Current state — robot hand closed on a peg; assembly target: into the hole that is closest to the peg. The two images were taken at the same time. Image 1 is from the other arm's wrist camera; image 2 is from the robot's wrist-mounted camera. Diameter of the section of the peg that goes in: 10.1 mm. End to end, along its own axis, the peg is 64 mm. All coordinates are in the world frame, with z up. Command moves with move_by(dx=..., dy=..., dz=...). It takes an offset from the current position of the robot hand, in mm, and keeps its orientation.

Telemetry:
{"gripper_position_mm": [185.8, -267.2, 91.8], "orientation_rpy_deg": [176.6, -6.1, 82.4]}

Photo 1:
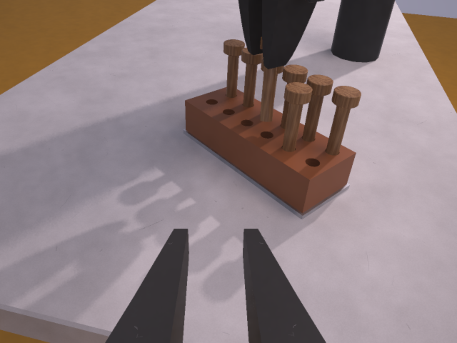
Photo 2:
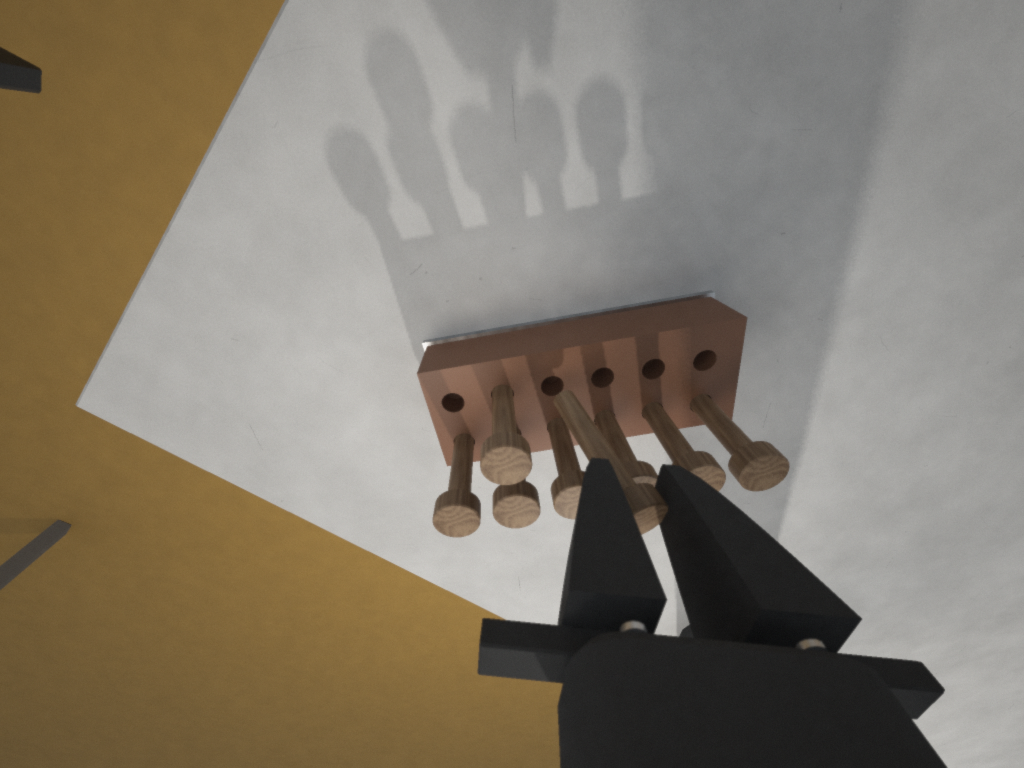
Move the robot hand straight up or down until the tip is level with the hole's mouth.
move_by(dx=0.0, dy=0.0, dz=-11.5)

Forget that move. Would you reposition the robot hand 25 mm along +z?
move_by(dx=0.0, dy=0.0, dz=25.0)
